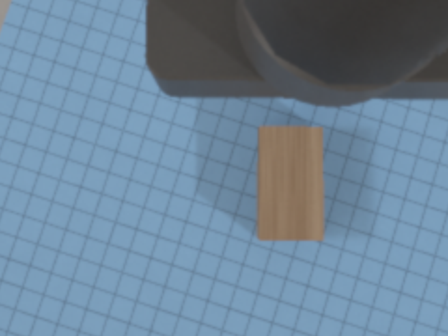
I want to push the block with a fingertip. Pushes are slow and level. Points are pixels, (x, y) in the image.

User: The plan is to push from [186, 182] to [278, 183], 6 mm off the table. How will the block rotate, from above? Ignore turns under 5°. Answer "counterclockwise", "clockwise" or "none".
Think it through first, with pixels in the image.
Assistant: In the image, it goes mostly right.
The center of mass is at [289, 183].
The push's line passes through the center of mass.
Pushing right, through the center of mass, slides it with almost no turn.
Answer: none
